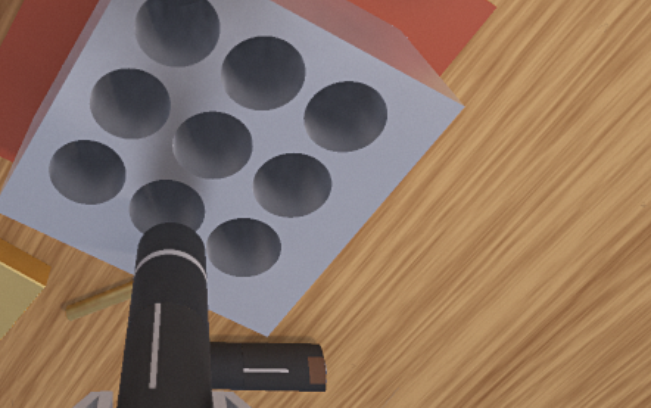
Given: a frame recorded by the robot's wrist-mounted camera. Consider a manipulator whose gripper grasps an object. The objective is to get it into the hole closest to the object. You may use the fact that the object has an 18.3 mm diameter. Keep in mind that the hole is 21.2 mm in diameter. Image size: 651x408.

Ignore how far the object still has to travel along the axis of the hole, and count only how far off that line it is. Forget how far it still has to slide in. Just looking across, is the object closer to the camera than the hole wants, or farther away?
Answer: farther away

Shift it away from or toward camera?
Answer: Toward

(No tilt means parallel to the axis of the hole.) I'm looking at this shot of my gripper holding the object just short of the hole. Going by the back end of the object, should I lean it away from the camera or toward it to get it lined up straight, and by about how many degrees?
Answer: Away from the camera, 8°

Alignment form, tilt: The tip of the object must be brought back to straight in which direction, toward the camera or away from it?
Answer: The tip must be brought back 8° toward the camera.

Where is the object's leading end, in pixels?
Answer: (171,252)

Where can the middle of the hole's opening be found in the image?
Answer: (166,211)

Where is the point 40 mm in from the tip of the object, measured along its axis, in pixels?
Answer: (165,389)

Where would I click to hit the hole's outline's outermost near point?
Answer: (168,179)

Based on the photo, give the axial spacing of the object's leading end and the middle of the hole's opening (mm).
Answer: 8 mm

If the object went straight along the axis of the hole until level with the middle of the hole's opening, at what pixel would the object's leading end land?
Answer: (172,229)
